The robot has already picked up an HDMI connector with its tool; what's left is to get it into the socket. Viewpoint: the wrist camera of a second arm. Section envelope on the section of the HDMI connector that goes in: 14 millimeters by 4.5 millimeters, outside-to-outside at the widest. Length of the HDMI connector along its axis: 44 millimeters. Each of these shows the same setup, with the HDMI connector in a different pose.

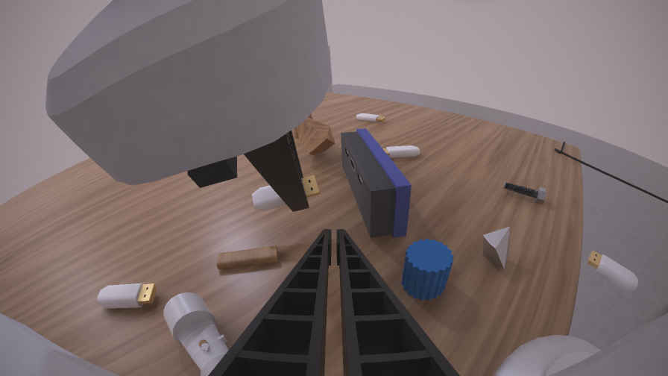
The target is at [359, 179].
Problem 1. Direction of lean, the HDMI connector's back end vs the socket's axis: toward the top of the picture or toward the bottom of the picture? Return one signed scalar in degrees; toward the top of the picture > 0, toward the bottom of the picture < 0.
-8
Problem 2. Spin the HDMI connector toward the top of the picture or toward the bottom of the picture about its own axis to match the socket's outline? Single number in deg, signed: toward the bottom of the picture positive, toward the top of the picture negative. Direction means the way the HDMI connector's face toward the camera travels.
-29
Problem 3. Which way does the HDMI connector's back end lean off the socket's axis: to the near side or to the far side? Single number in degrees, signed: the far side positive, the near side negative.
-2

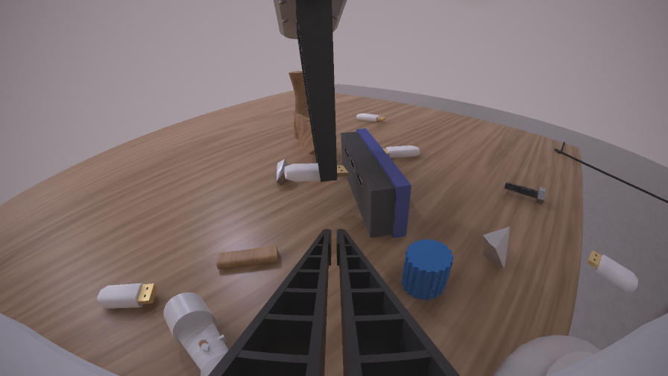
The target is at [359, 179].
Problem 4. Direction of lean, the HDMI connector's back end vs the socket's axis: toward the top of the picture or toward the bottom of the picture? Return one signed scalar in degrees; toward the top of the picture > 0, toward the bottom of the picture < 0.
+5
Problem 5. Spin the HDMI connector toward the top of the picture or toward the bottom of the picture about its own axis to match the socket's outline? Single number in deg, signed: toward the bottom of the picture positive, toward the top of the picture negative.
+1
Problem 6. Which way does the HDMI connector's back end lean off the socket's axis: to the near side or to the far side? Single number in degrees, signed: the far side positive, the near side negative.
-12
